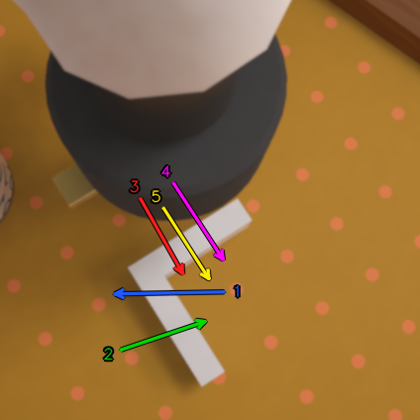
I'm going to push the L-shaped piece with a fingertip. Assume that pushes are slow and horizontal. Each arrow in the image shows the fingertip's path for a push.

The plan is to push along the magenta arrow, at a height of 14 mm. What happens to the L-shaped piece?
It slides, and turns clockwise by about 20° (seen from above).
